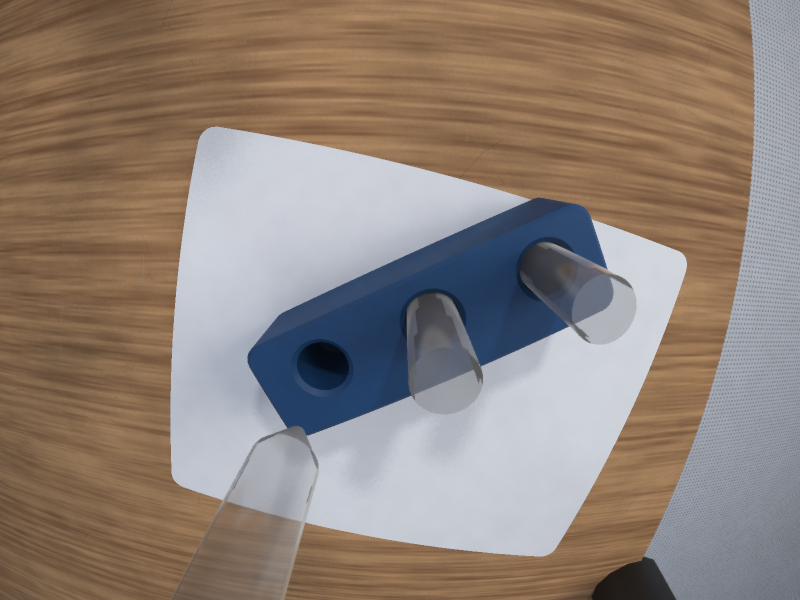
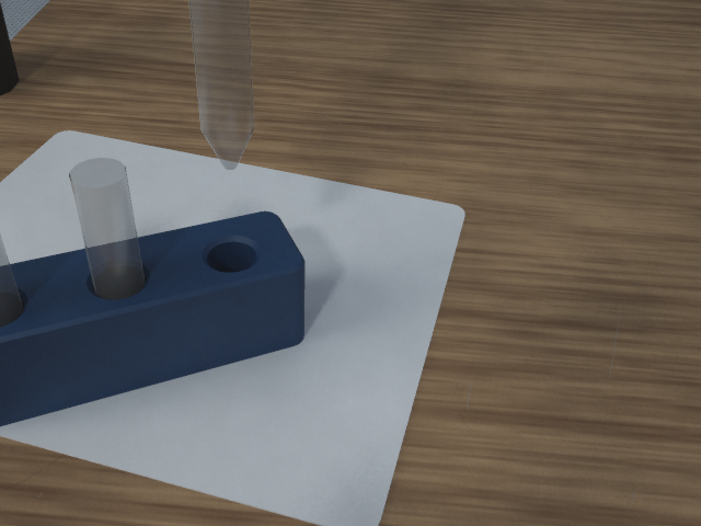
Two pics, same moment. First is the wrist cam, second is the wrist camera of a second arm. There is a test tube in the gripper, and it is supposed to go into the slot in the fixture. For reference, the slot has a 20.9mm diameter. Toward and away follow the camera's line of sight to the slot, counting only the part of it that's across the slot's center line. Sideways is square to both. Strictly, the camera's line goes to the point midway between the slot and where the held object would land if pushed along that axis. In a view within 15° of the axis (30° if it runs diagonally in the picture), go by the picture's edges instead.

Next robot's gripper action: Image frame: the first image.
Tilt the test tube's back end 2° to the far side, pivoting on its tip. Move the test tube 3.2 mm to the near side. Then guide it straight in.
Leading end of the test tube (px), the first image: (297, 432)
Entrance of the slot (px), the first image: (321, 368)
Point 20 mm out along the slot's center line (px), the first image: (312, 392)
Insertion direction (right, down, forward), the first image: [0.00, -0.27, 0.96]
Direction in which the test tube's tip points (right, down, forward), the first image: [0.01, -0.23, 0.97]
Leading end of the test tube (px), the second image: (230, 166)
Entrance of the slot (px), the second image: (231, 253)
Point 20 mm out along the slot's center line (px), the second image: (229, 215)
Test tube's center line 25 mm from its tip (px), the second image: (226, 110)
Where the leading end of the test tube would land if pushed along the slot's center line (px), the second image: (235, 249)
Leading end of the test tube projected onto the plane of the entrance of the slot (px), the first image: (319, 375)
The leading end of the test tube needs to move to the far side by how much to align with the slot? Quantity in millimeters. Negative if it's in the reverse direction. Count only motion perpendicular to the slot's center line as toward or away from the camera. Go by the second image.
-2.6
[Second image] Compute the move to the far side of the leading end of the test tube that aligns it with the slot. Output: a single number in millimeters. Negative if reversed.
-2.6
